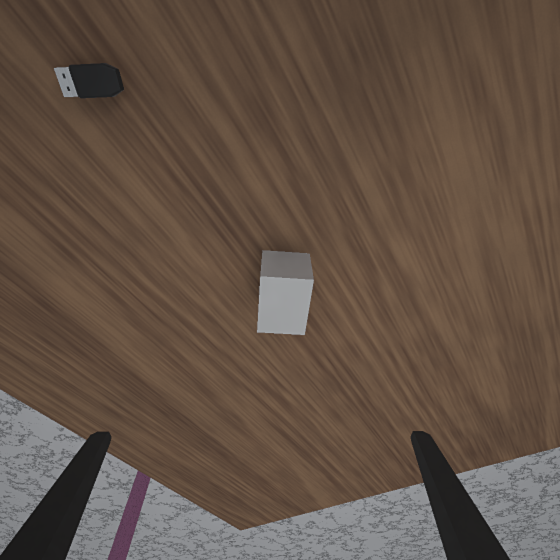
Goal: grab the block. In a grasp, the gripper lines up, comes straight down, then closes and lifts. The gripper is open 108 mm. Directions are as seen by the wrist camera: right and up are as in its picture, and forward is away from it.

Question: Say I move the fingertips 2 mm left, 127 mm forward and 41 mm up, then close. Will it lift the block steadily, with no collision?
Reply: Yes

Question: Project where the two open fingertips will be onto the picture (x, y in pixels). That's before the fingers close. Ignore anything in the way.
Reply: [195, 298] and [340, 298]
